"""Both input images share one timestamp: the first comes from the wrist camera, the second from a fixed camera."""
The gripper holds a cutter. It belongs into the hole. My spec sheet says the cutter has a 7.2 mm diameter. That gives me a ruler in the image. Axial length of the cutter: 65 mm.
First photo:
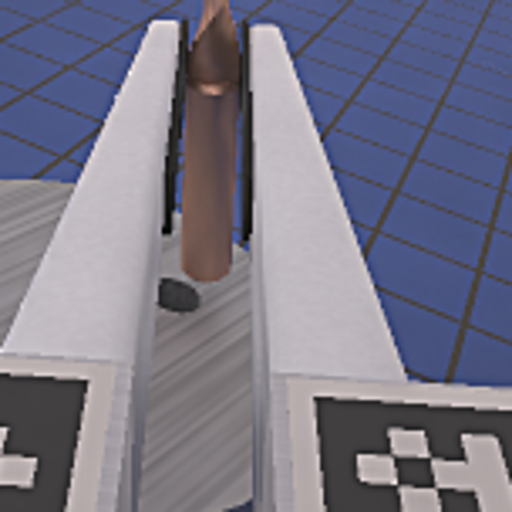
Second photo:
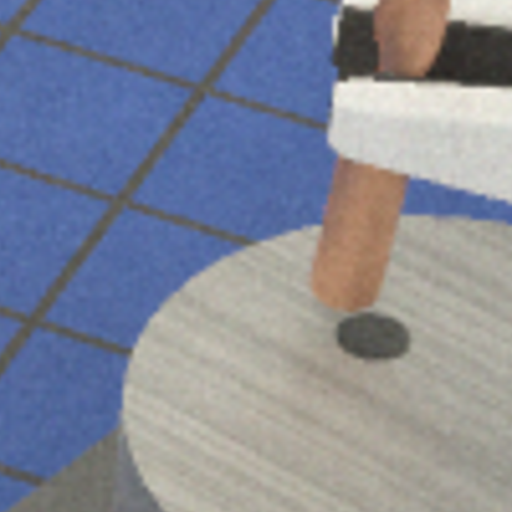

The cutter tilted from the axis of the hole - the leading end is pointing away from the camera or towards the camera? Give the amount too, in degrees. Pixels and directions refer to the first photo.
away, 5°

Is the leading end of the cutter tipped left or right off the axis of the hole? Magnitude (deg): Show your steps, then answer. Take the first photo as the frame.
Leading end at (205, 269)
30 mm back along its center line: (213, 70)
If it were straight, that would be at (251, 69)
The difference has a component of 36.6 px left
At about 7.54 px/mm, that's 36.6 / 7.54 = 4.9 mm
Its upper end leans asin(4.9 / 30) = 9° that way, so its leading end points right
Final answer: right, 9°

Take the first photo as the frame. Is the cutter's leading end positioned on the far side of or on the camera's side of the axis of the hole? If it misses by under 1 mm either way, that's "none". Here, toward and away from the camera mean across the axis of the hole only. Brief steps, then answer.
The first photo: leading end at (205, 269), hole at (173, 295)
The second photo: leading end at (344, 288), hole at (373, 337)
Let g be the gap along the axis, d the offset away from the first photo's camera, and s the offset to the right in the first photo
s ≈ 3.4 mm
In the first photo it looks 4.2 mm out along the axis: 0.85 g + 0.53 d - 0.01 s = 4.2
In the second photo it looks -3.5 mm across the axis (right is positive): -1.0 d + 0.03 s = -3.5
Solving: g = 2.7 mm, d = 3.6 mm
Final answer: far side
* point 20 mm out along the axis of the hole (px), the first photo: (203, 161)
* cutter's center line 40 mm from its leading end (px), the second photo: (411, 8)
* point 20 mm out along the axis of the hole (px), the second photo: (394, 176)
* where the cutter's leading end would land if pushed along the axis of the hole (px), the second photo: (341, 310)
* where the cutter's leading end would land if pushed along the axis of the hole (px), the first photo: (201, 287)

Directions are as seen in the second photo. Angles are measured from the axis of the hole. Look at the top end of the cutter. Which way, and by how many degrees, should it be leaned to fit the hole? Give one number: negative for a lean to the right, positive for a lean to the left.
+4°
